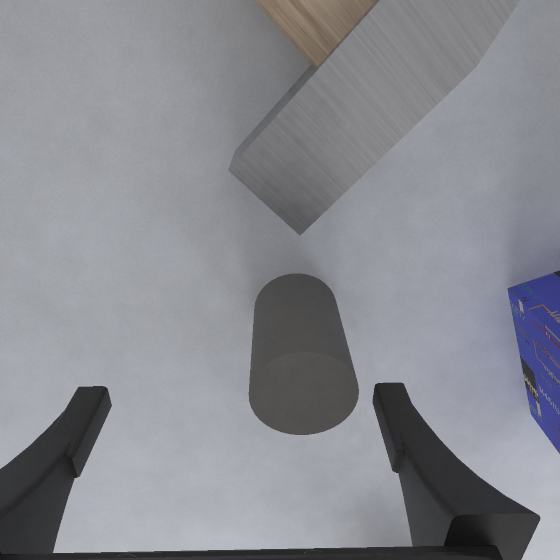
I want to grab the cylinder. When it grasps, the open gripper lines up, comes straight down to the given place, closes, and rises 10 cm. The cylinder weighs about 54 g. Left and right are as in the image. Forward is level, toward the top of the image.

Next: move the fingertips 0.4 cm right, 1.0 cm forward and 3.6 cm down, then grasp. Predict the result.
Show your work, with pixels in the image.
Open fingertips: (147, 308) and (365, 306)
Their height above the table: 2.4 cm
Way in: clear.
The fingers overlap it by 3.1 cm from their tips.
They meet a corner or a slope.
That's too steep for friction to hold.
Answer: It slips out as the fingers close.

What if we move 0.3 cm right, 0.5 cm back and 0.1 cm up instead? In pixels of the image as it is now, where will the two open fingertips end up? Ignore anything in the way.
(123, 410) and (382, 407)

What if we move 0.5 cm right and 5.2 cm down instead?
(161, 309) and (357, 308)

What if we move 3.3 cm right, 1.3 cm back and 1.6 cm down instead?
(221, 391) and (447, 388)

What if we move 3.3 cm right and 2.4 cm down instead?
(222, 349) and (448, 347)
